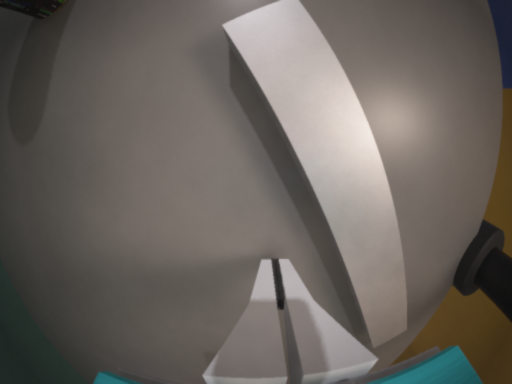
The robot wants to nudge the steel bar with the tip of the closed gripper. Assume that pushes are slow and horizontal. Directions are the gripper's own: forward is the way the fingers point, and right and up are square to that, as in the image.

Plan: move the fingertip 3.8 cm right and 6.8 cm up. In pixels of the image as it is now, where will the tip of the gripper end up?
(346, 152)

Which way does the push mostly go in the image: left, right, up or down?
up

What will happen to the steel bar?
It slides, and turns clockwise by about 15° (seen from above).

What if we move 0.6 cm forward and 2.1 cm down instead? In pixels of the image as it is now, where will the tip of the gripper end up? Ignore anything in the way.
(273, 282)
